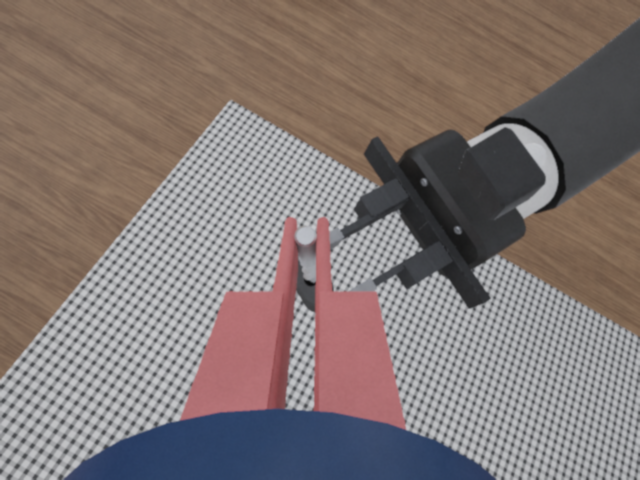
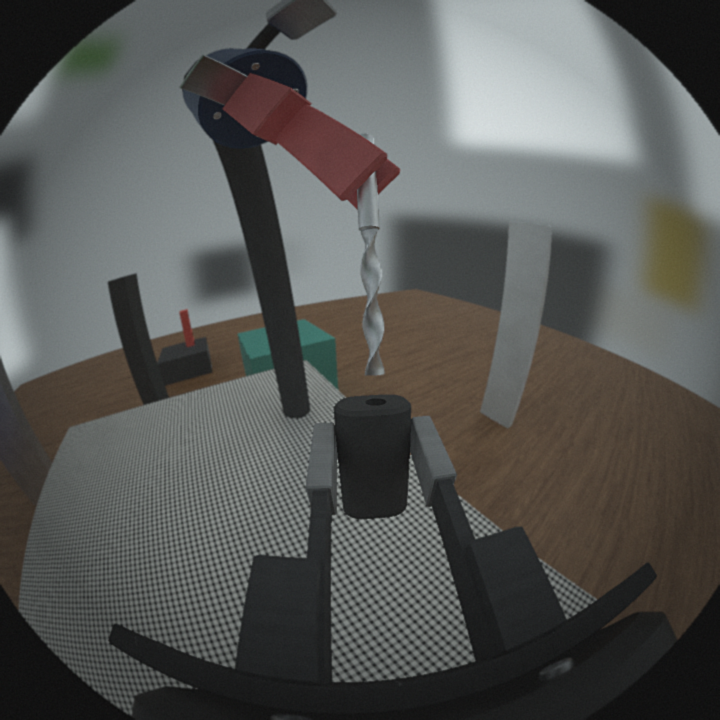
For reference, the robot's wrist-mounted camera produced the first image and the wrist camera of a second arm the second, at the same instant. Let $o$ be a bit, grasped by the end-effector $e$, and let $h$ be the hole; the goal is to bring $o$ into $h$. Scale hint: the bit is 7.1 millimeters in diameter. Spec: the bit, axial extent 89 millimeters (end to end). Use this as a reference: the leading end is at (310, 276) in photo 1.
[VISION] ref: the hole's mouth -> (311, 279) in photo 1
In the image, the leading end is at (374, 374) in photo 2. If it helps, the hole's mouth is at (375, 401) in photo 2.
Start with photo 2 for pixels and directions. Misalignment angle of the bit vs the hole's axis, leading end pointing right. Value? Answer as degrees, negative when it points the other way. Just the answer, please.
0
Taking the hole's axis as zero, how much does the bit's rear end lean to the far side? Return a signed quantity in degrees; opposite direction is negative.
0
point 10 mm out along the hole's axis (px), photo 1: (310, 276)
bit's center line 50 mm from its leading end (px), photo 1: (308, 258)
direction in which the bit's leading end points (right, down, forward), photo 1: [0.00, 0.23, 0.97]
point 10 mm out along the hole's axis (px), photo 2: (375, 374)
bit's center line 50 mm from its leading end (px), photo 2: (369, 227)
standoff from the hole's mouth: 10.0 mm
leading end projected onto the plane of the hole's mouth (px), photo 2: (375, 401)
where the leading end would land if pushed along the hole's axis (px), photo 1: (311, 279)
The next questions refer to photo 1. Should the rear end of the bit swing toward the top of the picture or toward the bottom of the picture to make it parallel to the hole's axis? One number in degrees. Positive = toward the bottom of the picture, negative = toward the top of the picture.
0
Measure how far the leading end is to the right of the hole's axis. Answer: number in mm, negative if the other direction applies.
0.0
